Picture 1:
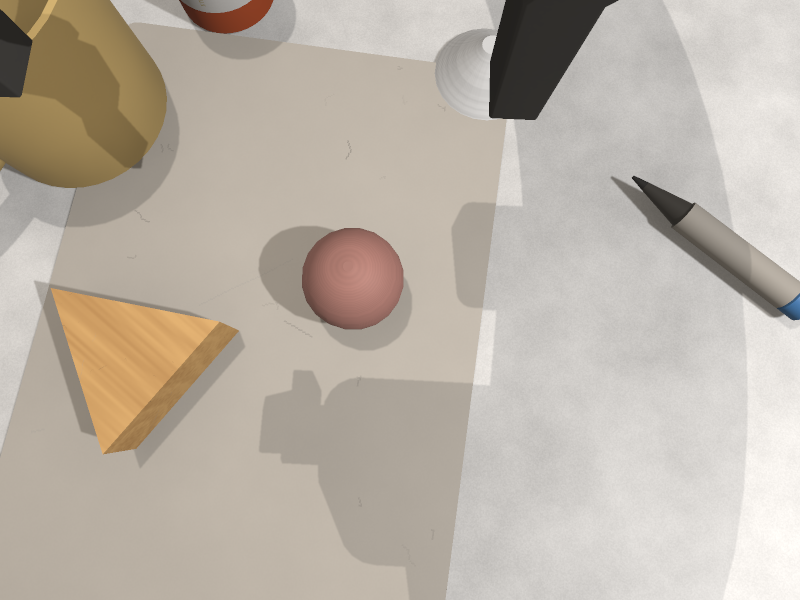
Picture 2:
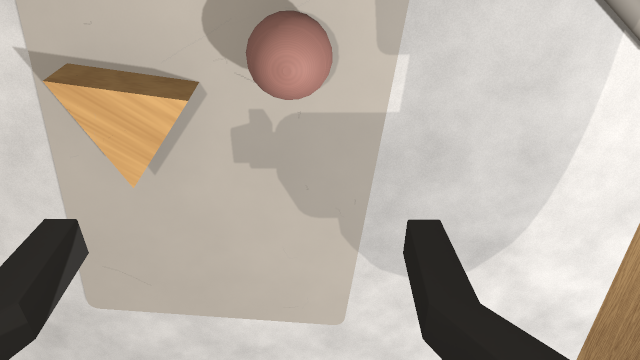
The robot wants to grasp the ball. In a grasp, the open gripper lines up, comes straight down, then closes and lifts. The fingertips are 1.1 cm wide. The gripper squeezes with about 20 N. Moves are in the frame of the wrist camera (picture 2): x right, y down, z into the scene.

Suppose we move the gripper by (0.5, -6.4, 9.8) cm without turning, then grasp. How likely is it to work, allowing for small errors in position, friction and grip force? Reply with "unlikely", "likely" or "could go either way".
unlikely
